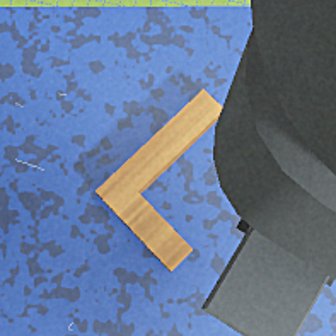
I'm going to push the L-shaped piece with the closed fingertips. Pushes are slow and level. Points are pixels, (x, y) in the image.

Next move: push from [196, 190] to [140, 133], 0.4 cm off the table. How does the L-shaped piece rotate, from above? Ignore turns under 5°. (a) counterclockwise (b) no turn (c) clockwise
a
